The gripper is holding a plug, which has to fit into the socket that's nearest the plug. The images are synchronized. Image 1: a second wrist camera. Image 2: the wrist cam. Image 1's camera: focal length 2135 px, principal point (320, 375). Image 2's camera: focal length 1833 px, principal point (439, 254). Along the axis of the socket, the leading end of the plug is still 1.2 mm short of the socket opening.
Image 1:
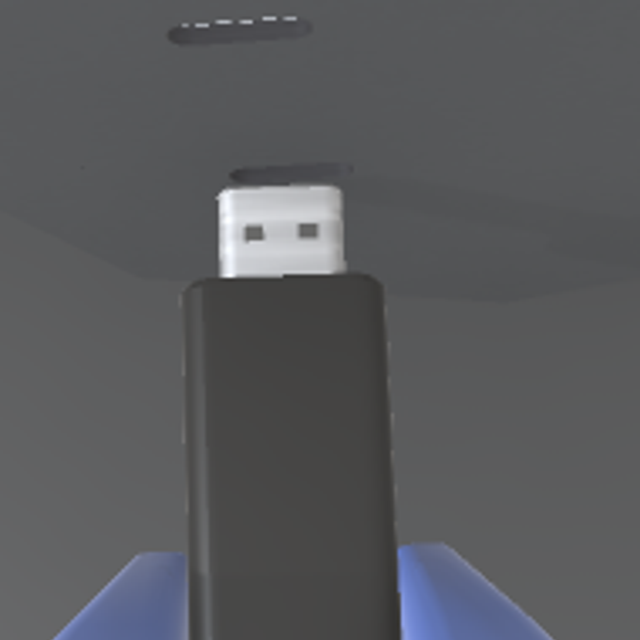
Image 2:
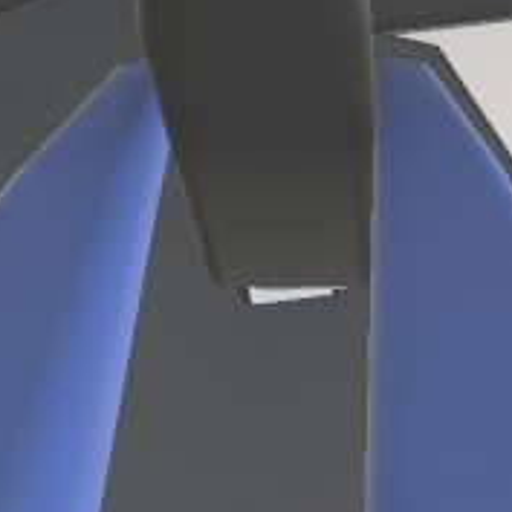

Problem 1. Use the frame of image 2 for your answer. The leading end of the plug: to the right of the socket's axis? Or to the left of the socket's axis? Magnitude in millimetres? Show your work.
Leading end at (300, 276), socket at (290, 283)
Gap along the axis ≈ 1.2 mm
Pushed straight in, it lands at (301, 281)
Its miss has a component of 10.7 px to the right
Scale that way ≈ 12.57 px/mm
Offset = 10.7 / 12.57 = 0.9 mm
So: 0.9 mm right

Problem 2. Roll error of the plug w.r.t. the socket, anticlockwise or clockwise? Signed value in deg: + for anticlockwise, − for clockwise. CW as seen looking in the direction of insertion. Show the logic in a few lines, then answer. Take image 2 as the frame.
Across its leading end, its midline runs from (248, 277) to (352, 275)
Matched to the socket, that would run from (248, 283) to (351, 269)
So it's rolled about 8° clockwise
So: -8

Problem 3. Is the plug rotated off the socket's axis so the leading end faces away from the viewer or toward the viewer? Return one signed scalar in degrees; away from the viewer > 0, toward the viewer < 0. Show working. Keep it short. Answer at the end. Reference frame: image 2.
If it were straight, the plug would be seen about 21° from end-on
It's seen about 24° from end-on
Its rear end leans 24 - 21 = 3° away from the viewer, so its leading end points toward the viewer
So: -3
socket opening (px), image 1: (291, 172)
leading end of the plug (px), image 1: (279, 190)
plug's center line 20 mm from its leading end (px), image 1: (290, 484)
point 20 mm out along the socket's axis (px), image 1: (297, 462)
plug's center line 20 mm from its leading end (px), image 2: (281, 161)
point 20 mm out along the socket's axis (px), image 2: (274, 183)
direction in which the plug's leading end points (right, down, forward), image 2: [0.00, 0.41, 0.91]
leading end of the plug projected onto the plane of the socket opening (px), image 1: (279, 173)
